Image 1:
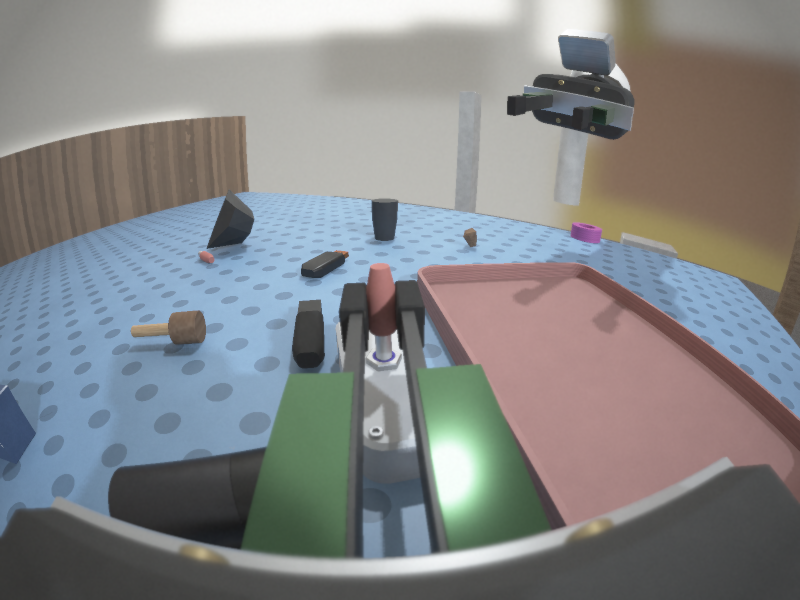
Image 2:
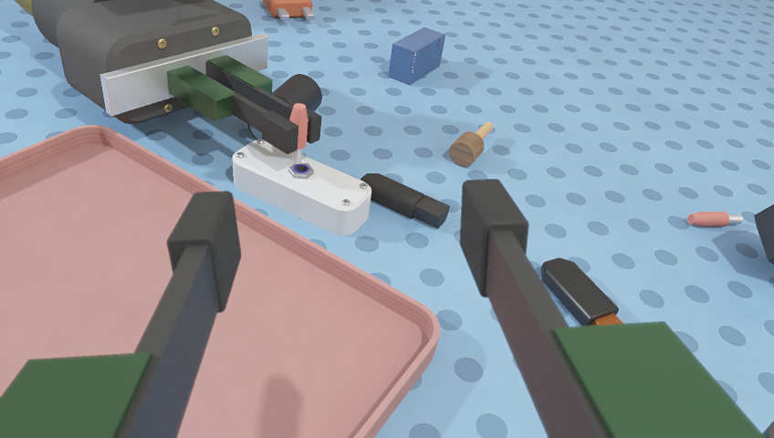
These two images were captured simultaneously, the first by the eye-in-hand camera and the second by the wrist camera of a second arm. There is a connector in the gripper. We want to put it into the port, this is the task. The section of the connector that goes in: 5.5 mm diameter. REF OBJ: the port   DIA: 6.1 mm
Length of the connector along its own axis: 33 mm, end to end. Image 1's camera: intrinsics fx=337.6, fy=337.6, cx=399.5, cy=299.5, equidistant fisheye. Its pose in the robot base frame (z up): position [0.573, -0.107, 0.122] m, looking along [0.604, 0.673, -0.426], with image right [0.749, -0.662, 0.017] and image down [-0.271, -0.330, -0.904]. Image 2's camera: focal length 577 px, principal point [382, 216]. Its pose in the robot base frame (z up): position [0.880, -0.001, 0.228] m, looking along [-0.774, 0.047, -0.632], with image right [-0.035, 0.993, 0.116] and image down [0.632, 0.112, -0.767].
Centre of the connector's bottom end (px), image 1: [384, 357]
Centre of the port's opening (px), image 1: [383, 355]
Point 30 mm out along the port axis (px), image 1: [383, 275]
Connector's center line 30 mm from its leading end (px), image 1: [380, 274]
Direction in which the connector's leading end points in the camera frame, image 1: [0.02, 0.90, 0.43]
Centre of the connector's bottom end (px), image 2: [296, 162]
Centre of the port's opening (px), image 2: [301, 168]
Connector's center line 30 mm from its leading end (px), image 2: [299, 110]
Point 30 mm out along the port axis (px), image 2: [303, 117]
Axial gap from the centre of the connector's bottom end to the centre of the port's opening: 0.0018 m
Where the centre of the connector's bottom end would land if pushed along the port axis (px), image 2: [296, 165]
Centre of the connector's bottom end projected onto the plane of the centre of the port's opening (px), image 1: [384, 361]

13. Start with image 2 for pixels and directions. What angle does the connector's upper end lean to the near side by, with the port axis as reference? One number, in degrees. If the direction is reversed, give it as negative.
-2

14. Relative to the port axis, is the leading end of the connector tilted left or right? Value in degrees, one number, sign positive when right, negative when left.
-1

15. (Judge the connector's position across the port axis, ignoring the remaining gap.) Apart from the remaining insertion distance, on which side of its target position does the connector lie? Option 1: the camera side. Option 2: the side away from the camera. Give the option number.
2
